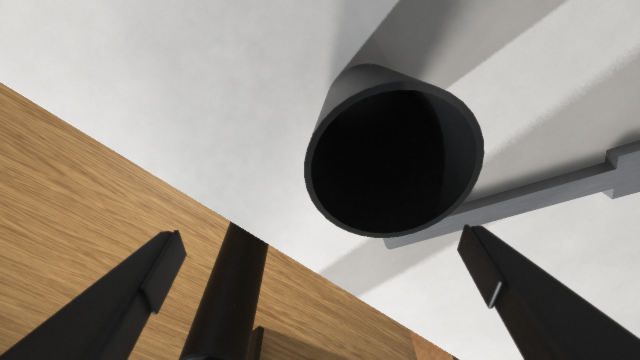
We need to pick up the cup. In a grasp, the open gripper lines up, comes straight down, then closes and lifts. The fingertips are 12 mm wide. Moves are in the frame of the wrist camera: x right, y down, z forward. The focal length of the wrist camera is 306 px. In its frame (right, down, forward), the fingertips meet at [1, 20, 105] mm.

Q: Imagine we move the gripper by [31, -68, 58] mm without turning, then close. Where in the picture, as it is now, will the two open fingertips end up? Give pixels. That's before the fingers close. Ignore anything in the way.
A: [290, 91] and [469, 88]

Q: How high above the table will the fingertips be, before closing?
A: 69 mm

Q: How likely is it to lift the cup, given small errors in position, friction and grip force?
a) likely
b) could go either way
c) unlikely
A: c
